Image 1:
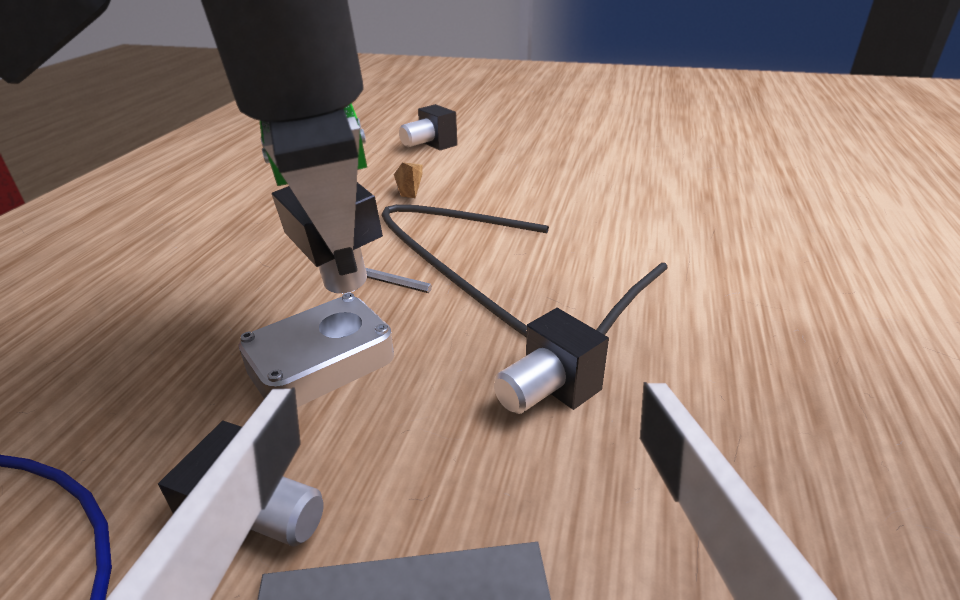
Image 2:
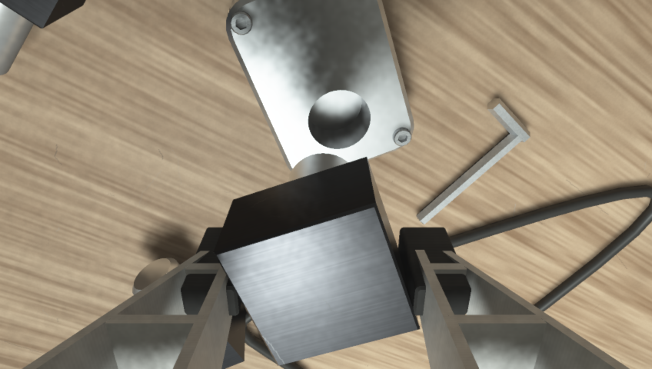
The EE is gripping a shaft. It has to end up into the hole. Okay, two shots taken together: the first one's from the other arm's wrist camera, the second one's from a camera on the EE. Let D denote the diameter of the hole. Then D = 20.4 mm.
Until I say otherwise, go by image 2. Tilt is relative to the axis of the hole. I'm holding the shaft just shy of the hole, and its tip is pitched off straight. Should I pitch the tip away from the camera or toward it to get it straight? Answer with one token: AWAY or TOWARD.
TOWARD

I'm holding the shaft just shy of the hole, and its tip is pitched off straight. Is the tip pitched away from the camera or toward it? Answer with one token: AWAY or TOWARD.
AWAY

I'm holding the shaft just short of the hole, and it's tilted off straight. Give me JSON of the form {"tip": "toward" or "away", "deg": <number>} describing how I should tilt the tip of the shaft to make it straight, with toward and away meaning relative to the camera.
{"tip": "toward", "deg": 6}

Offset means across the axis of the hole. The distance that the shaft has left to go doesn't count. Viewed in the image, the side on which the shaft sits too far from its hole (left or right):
Left

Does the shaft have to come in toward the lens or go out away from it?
in

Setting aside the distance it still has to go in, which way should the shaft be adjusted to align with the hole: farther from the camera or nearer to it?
Nearer

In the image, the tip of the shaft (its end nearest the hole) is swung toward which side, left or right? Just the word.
right

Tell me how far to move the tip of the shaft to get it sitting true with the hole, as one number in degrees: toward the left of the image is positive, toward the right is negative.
6°
